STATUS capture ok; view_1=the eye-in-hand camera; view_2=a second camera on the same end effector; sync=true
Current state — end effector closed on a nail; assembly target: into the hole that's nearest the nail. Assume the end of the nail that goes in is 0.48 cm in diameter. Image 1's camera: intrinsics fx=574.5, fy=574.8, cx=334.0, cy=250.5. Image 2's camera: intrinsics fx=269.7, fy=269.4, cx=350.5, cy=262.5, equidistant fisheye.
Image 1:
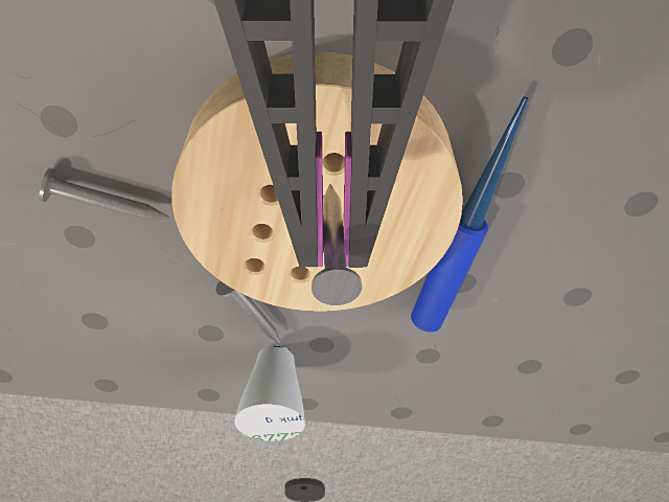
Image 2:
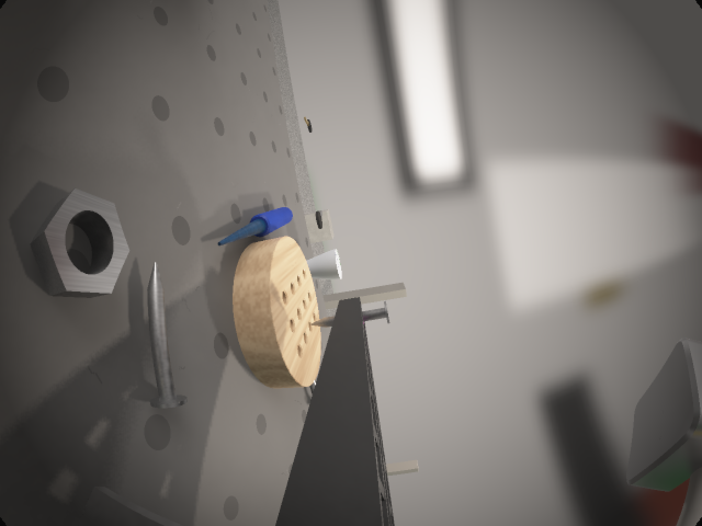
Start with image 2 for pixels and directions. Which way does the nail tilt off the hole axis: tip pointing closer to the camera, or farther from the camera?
farther

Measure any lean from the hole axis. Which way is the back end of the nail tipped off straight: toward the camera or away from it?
The back end is tipped toward the camera.

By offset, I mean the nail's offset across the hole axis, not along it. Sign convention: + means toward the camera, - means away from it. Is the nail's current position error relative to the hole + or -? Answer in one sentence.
The error is -.
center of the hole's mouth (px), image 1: (334, 164)
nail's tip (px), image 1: (330, 185)
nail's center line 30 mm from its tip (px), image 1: (335, 265)
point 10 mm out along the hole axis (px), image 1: (334, 186)
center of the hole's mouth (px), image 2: (292, 325)
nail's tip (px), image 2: (310, 324)
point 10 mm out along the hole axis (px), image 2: (312, 323)
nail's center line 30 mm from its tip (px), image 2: (373, 314)
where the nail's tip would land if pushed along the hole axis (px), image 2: (293, 326)
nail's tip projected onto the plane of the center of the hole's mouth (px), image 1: (330, 165)

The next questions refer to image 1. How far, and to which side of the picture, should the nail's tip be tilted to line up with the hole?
2° to the right

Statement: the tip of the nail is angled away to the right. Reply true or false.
false
